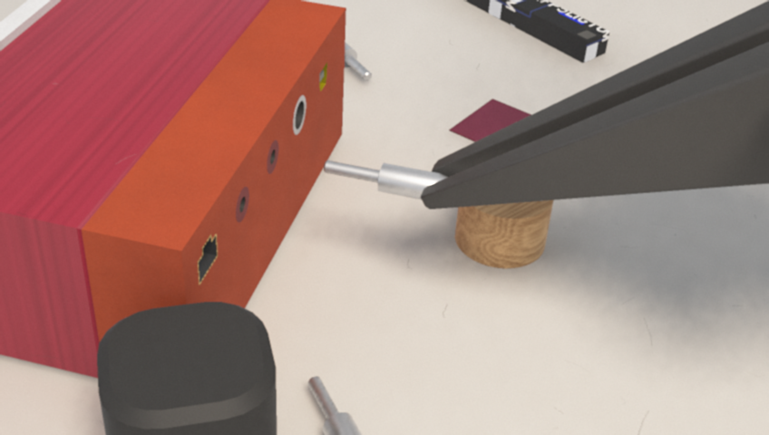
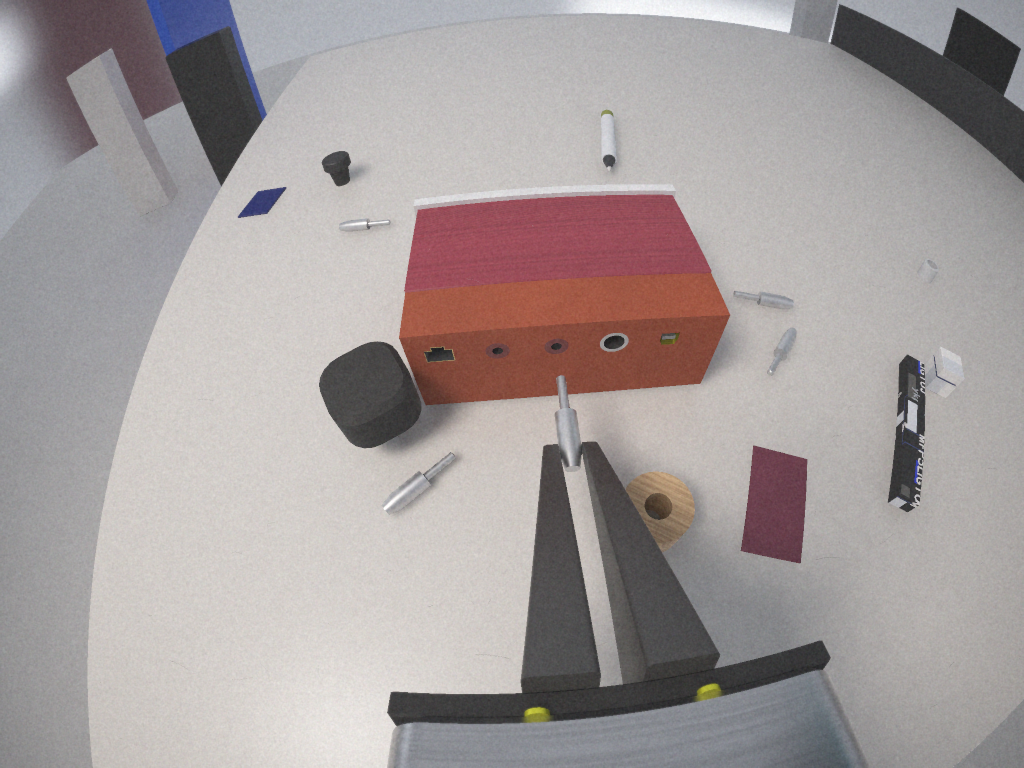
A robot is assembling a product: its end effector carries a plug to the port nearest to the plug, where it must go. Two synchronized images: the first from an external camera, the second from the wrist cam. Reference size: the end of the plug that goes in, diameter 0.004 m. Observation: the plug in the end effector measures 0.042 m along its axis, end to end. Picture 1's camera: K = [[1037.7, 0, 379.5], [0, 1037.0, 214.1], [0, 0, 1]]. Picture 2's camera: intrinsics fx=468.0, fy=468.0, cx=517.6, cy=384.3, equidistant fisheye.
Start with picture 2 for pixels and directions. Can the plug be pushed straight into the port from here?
Yes. It's lined up and straight, so slide it straight in.
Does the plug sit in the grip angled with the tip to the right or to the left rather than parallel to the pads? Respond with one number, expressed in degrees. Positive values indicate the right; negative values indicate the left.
-0.7
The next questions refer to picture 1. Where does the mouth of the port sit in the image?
(272, 157)
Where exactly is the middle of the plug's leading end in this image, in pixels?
(324, 166)
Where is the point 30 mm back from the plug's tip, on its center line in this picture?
(419, 184)
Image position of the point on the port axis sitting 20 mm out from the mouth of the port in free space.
(334, 168)
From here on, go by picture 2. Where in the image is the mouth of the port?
(556, 346)
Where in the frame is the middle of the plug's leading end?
(560, 377)
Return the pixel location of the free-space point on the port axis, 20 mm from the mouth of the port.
(561, 383)
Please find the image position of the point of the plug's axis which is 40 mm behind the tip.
(571, 463)
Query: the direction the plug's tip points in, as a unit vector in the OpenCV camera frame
[-0.06, -0.82, 0.57]
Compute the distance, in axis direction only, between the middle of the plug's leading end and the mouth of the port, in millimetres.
17 mm
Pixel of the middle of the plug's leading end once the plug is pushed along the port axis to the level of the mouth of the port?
(556, 345)
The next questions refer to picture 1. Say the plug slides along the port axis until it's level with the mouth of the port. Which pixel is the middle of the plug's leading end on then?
(272, 156)
